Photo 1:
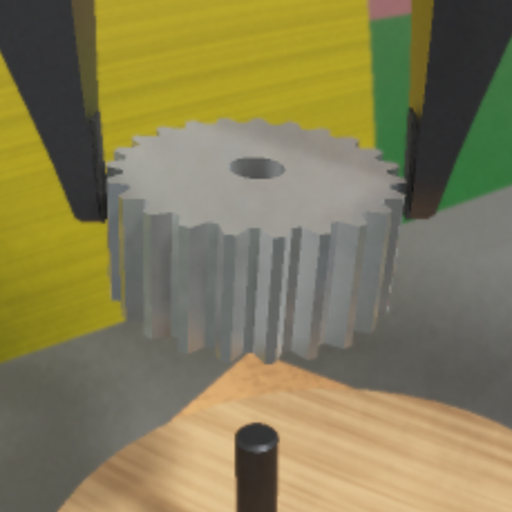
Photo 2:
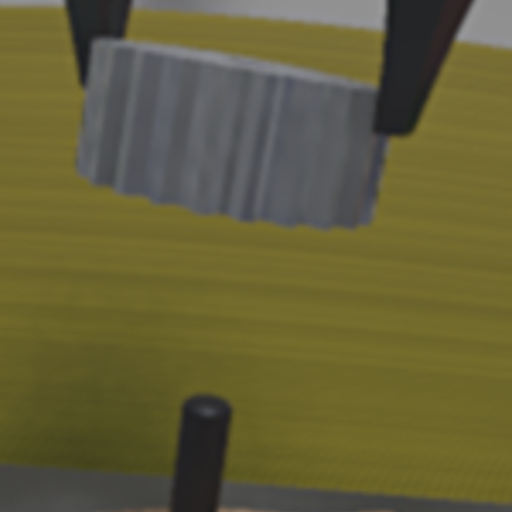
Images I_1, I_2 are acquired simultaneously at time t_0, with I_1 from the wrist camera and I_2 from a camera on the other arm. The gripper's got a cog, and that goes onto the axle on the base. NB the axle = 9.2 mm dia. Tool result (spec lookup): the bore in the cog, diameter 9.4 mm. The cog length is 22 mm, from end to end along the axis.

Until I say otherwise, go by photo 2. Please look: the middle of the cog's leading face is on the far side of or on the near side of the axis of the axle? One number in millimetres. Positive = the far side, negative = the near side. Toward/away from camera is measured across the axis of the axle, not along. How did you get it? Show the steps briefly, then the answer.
Photo 2: leading end at [224, 190], axle at [208, 401]
Photo 1: leading end at [250, 280], axle at [256, 434]
Let g be the gap along the axis, d the offset away from photo 2's camera, and s the offset to the right in photo 2
s ≈ -2.0 mm
In photo 2 it looks 35.3 mm out along the axis: 0.94 g + 0.34 d = 35.3
In photo 1 it looks -1.2 mm across the axis (right is positive): -0.5 d + 0.87 s = -1.2
Solving: g = 37.9 mm, d = -1.1 mm
Answer: -1.1

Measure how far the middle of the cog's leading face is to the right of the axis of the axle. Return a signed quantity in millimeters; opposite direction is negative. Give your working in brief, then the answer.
Leading end at [224, 190], axle at [208, 401]
Gap along the axis ≈ 37.9 mm
Pushed straight on, it lands at [196, 402]
Its miss has a component of 11.4 px left
Scale that way ≈ 5.64 px/mm
Offset = 11.4 / 5.64 = 2.0 mm
Answer: -2.0

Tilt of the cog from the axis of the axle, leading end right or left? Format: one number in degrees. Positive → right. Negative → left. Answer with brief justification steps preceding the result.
Leading end at [224, 190]
20 mm back along its center line: [245, 72]
If it were straight, that would be at [240, 71]
The difference has a component of 5.5 px right
At about 6.19 px/mm, that's 5.5 / 6.19 = 0.9 mm
Its tail end leans asin(0.9 / 20) = 3° that way, so its leading end points left
Answer: -3

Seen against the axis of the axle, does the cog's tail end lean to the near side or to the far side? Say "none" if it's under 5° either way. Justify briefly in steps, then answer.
If it were straight, the cog would be seen about 82° from end-on
It's seen about 81° from end-on
Its tail end leans 82 - 81 = 1° to the near side, so its leading end points to the far side
Answer: none
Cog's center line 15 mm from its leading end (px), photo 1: [254, 204]
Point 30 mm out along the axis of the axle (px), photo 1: [256, 312]
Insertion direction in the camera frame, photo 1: [-0.02, 0.89, 0.45]
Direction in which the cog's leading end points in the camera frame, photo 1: [-0.07, 0.89, 0.45]
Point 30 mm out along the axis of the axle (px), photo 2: [230, 236]
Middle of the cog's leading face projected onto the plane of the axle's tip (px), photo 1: [250, 440]
